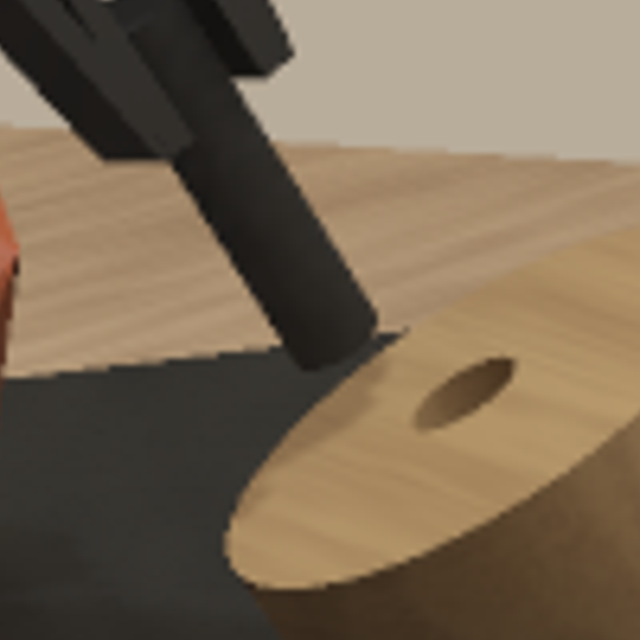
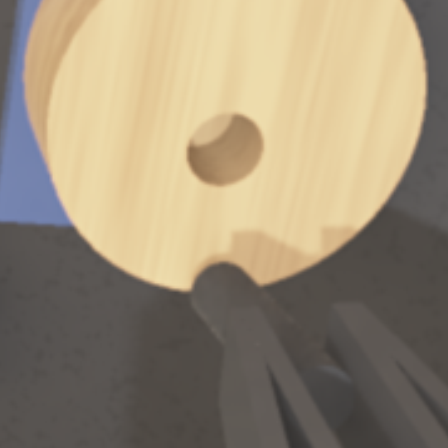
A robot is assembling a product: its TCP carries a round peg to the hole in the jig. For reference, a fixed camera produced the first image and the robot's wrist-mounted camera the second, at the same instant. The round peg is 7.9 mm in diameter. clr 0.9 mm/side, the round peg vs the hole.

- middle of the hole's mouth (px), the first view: (463, 393)
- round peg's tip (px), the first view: (336, 339)
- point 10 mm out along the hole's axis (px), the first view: (399, 296)
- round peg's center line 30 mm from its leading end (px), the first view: (162, 59)
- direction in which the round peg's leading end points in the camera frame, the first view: [0.54, 0.71, 0.45]
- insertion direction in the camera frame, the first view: [0.57, 0.75, 0.33]
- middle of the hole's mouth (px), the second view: (225, 150)
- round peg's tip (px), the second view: (220, 291)
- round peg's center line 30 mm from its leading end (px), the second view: (300, 381)
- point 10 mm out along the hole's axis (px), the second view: (246, 180)
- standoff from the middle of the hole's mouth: 4 mm
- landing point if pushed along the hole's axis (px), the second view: (212, 276)
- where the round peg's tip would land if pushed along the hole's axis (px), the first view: (362, 378)
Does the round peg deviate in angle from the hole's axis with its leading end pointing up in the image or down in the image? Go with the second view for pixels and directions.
down
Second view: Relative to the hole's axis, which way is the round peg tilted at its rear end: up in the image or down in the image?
up
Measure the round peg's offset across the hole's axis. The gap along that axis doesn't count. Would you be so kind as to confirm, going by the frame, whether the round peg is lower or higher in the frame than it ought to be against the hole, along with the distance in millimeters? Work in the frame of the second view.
Lower, 17 mm
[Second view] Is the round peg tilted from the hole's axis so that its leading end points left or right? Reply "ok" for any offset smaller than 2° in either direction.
ok
